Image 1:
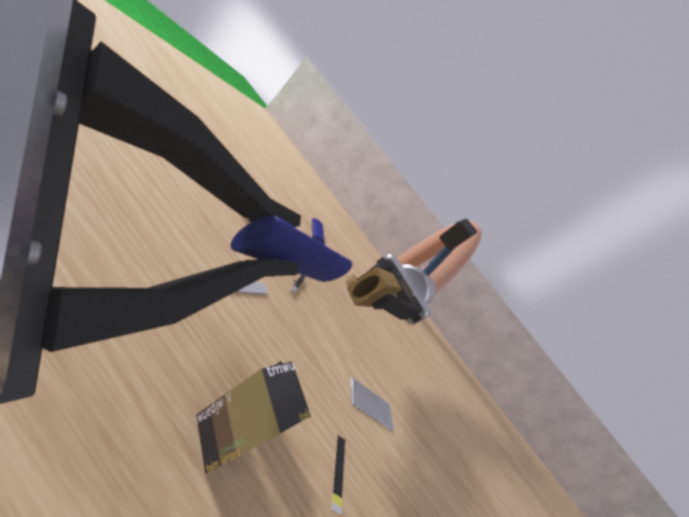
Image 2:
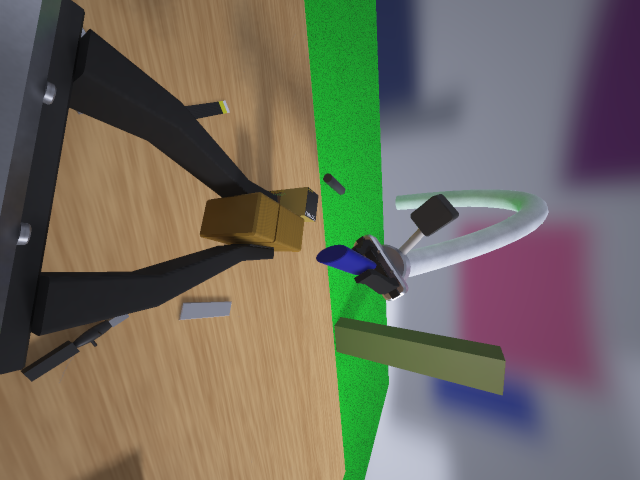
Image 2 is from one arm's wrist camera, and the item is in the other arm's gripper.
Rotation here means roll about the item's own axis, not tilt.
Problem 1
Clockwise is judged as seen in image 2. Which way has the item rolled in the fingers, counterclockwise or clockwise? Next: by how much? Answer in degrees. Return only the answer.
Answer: Clockwise, 18.5°
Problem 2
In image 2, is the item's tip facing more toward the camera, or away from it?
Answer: Toward
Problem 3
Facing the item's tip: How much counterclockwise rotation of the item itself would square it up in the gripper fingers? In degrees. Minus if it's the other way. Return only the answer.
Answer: 18.5
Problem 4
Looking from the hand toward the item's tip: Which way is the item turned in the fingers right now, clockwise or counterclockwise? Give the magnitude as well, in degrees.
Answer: Counterclockwise, 18.5°
